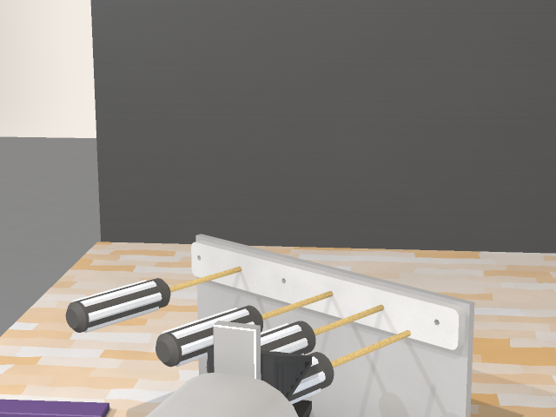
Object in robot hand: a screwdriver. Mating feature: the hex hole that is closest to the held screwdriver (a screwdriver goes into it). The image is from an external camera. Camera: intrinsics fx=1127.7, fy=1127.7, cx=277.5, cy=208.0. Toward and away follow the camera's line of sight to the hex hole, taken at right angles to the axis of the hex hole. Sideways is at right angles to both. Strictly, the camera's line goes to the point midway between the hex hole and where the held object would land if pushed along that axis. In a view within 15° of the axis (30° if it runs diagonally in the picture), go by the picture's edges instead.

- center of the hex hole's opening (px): (436, 322)
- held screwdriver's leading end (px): (408, 332)
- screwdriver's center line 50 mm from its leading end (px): (344, 359)
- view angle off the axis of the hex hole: 39 degrees
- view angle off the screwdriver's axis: 41 degrees
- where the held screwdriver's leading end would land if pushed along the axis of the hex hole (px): (443, 318)
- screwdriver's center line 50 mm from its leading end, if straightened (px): (344, 359)
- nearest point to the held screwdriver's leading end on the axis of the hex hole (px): (402, 336)

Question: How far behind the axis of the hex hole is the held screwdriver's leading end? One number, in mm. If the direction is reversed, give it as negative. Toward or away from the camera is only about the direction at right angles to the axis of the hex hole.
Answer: -5

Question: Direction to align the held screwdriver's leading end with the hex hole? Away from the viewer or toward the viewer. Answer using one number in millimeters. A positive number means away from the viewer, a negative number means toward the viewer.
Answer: 5

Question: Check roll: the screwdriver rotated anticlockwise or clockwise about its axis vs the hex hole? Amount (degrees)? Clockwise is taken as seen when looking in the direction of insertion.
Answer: Unclear from this view: probably between 13 degrees clockwise and 36 degrees anticlockwise. A closer look or another angle would help.
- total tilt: 0 degrees
